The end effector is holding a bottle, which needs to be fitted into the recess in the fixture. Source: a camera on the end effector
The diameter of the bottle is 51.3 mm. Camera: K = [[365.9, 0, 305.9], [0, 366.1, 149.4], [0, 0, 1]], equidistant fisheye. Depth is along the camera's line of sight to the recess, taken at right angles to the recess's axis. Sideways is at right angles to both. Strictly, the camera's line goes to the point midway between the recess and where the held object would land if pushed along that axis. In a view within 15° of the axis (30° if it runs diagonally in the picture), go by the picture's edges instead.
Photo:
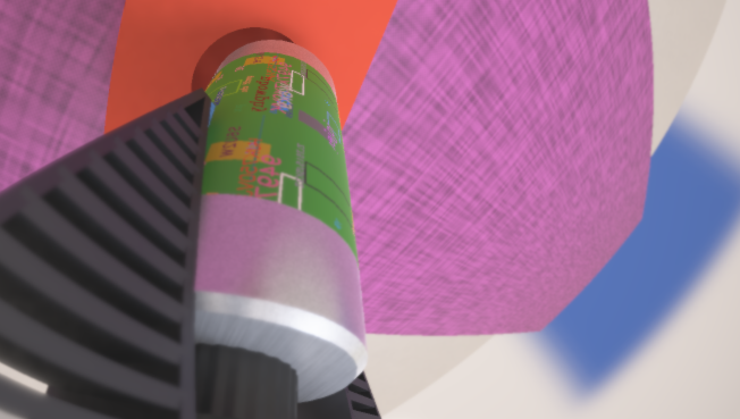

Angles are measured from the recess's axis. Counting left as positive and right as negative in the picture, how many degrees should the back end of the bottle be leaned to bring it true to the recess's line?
-18°
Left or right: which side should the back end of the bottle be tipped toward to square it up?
Right
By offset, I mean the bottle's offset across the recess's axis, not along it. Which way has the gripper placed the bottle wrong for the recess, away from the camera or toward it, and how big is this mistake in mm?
Away from the camera, 2.9 mm.
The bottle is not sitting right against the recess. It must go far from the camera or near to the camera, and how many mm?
Near to the camera, by 2.9 mm.
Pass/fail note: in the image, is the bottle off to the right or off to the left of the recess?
Off to the right
